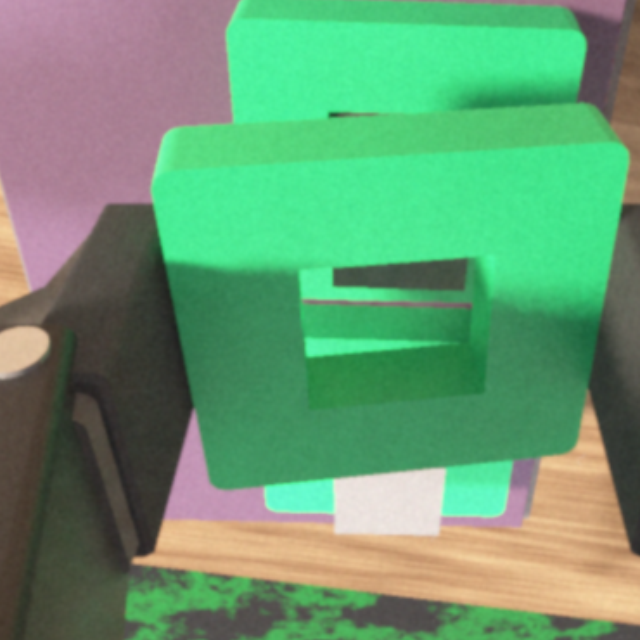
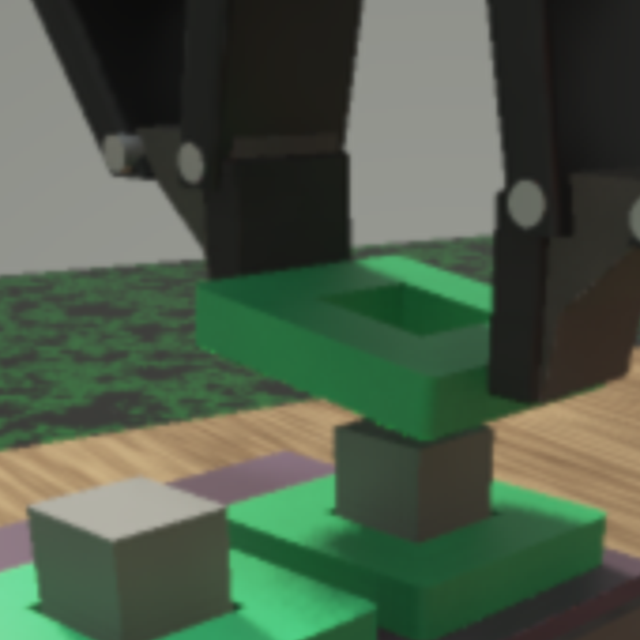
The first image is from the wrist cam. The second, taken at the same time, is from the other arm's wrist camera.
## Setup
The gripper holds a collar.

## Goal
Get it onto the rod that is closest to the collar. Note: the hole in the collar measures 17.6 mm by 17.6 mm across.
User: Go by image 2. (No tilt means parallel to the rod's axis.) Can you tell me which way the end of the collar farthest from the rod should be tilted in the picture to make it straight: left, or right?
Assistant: Left
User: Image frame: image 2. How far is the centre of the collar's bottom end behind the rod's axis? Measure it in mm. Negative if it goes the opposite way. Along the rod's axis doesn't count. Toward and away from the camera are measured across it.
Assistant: 0
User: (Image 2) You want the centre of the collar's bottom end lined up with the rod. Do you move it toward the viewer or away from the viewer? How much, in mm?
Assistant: 0 mm
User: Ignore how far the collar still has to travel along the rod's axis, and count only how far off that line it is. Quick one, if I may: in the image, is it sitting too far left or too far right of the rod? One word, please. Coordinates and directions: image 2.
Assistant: left
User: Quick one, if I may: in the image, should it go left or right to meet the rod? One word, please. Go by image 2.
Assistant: right
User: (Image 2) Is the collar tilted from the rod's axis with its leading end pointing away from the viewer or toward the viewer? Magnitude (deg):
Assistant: 4.3° away
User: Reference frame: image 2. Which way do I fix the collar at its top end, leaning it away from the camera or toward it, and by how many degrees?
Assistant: Away from the camera, 4.3°
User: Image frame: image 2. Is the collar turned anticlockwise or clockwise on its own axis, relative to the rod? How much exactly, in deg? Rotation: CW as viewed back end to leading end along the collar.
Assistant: 2.1° anticlockwise
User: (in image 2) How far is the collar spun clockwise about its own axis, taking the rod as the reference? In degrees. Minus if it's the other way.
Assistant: -2.1
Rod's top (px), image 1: (401, 235)
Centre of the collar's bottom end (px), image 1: (388, 285)
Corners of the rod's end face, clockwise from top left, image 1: (330, 175), (476, 179), (464, 291), (332, 287)
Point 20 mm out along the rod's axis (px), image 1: (401, 370)
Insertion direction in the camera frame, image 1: [0.00, -0.55, 0.84]
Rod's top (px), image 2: (414, 426)
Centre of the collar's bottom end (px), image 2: (405, 366)
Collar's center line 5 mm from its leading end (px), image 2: (409, 327)
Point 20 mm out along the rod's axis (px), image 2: (417, 268)
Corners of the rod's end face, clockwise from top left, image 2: (333, 426), (410, 406), (494, 427), (419, 450)
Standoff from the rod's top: 8 mm
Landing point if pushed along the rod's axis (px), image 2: (404, 425)
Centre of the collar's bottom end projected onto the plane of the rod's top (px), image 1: (389, 239)
